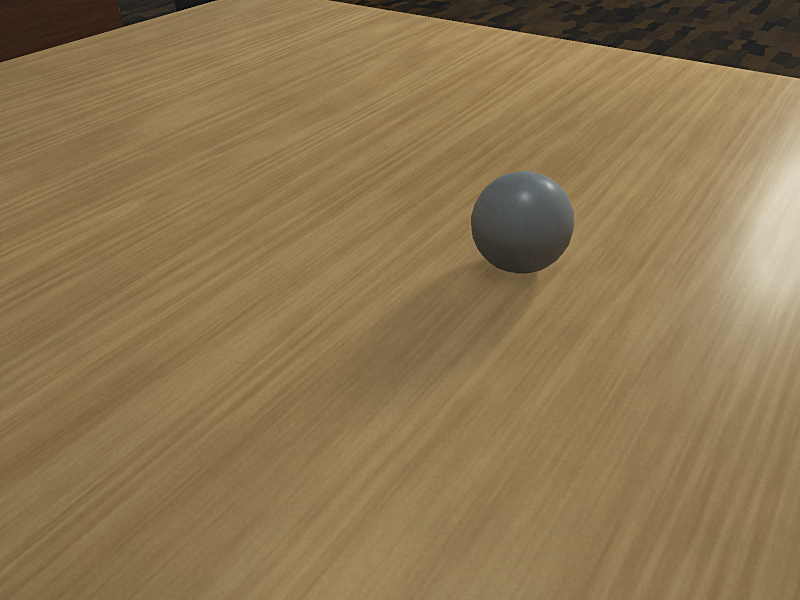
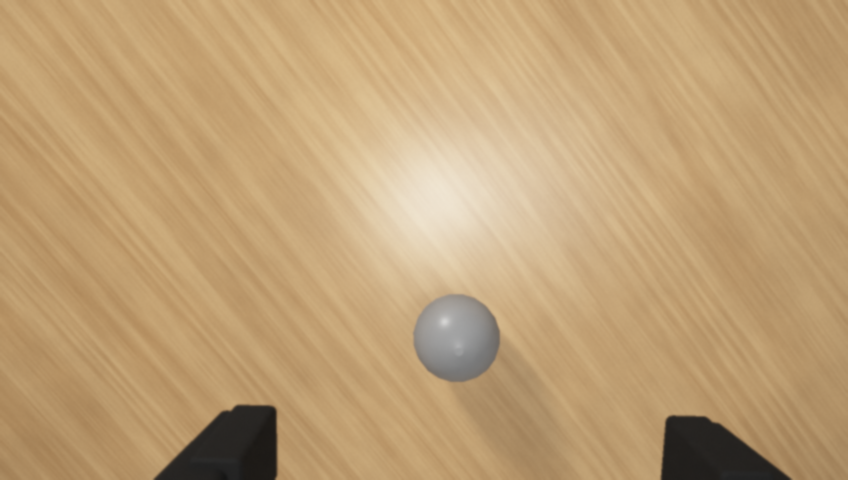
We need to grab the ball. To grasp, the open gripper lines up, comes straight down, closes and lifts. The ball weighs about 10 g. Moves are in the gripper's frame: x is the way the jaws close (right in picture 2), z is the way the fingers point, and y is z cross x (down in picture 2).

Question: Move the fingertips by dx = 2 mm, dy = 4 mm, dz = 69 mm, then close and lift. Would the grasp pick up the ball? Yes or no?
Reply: No
